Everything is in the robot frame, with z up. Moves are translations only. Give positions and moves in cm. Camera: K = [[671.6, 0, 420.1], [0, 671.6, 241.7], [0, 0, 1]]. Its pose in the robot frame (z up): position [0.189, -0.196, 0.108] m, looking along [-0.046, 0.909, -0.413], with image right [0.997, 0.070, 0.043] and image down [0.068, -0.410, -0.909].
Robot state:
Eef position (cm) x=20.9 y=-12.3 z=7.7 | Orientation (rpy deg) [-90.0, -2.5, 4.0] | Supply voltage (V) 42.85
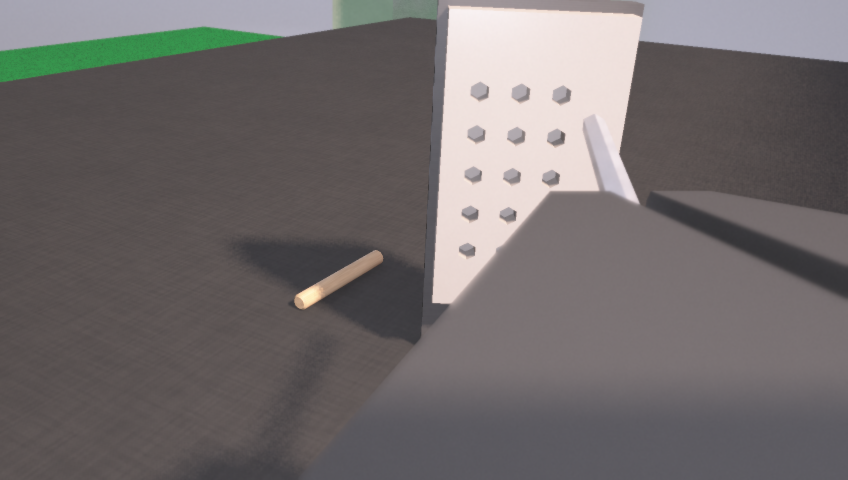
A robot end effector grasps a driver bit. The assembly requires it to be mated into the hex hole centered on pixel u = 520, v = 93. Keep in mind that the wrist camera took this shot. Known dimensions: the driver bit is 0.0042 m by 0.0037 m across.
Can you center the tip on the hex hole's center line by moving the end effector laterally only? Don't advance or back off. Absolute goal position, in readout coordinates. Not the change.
x=20.1 y=-12.4 z=7.4
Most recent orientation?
[-90.0, -2.5, 4.0]
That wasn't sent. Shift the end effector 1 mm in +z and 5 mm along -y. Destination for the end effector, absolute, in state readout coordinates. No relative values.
x=20.9 y=-12.8 z=7.8
